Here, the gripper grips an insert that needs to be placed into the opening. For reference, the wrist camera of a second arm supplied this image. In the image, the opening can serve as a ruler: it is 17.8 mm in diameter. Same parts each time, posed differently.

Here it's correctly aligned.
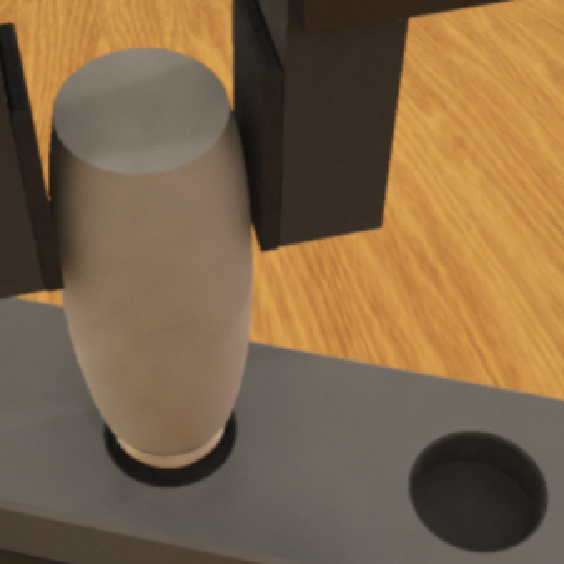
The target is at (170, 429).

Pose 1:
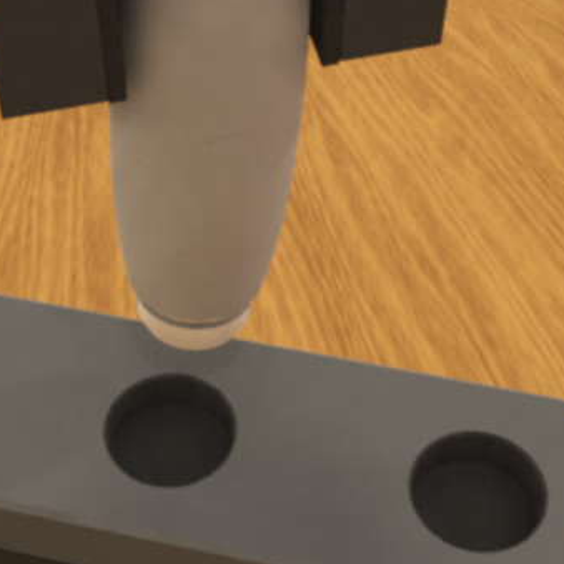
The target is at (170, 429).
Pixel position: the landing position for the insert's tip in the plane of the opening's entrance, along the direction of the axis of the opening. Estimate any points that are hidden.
(195, 363)

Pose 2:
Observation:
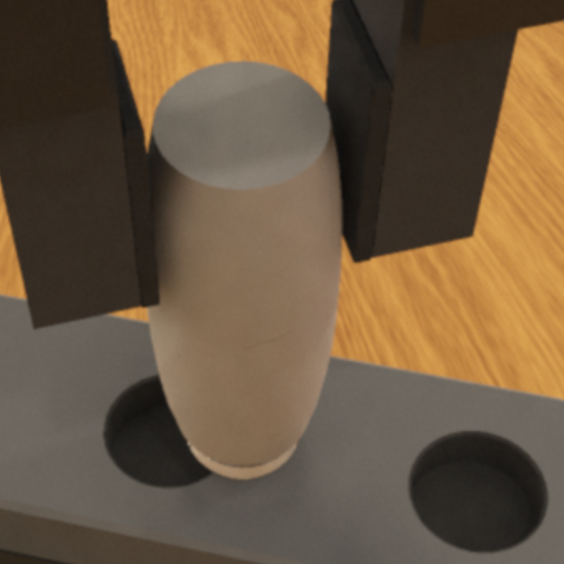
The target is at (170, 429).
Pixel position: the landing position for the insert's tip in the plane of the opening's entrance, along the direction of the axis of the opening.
(242, 437)

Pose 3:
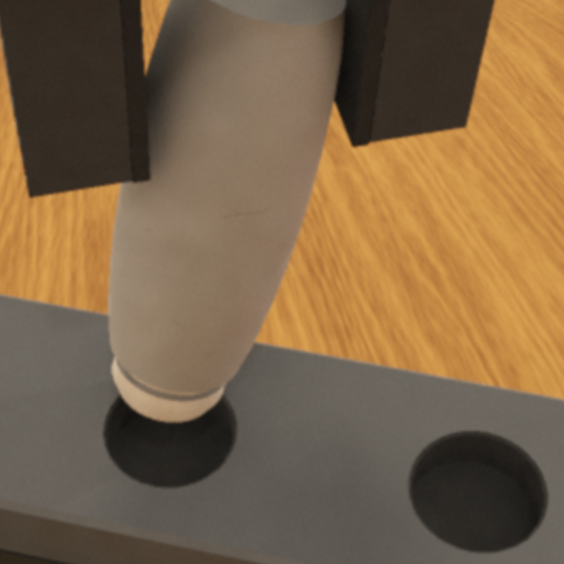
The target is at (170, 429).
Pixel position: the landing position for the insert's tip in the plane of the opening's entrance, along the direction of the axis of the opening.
(167, 405)

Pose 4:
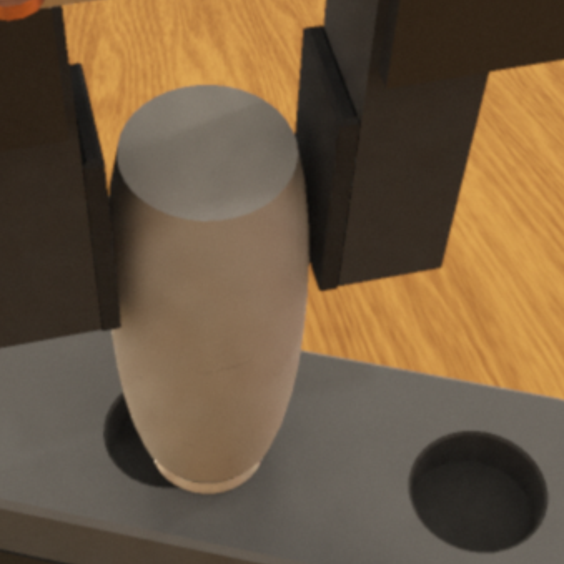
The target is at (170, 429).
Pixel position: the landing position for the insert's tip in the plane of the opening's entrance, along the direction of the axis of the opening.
(208, 451)

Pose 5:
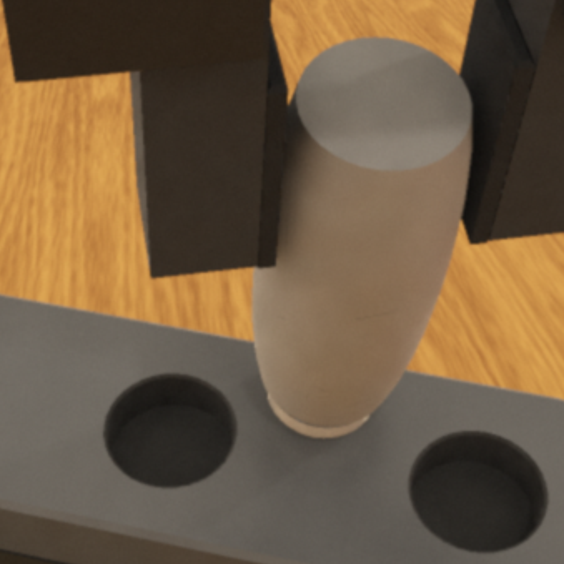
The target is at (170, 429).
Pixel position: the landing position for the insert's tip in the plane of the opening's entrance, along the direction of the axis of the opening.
(319, 398)

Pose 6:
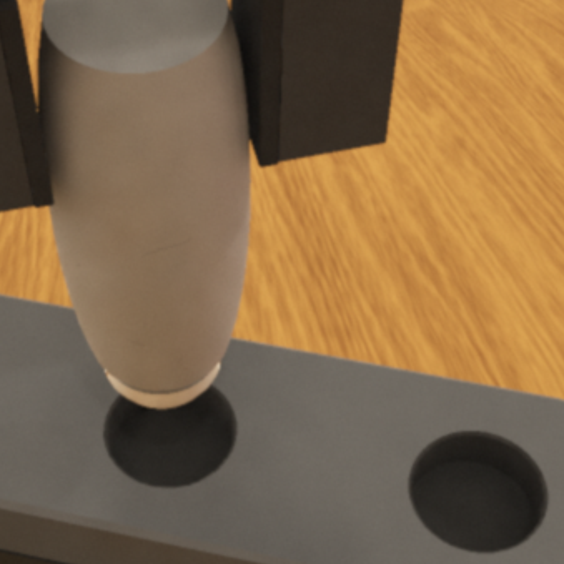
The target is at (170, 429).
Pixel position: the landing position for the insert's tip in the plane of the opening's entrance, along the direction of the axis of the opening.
(166, 409)

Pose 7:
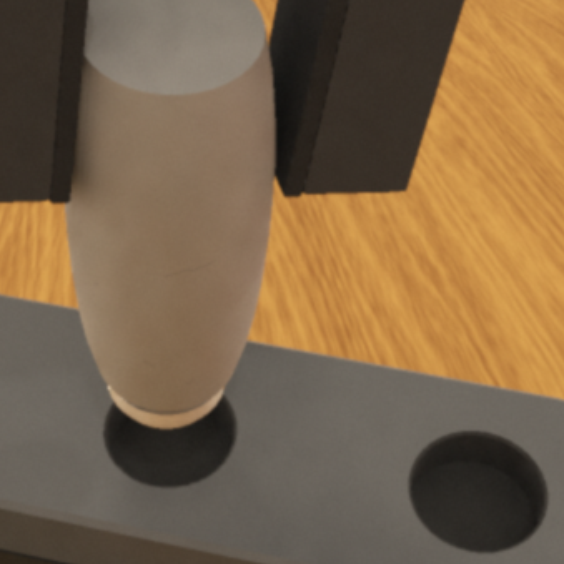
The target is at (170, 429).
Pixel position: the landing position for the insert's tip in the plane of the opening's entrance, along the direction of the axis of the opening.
(170, 429)
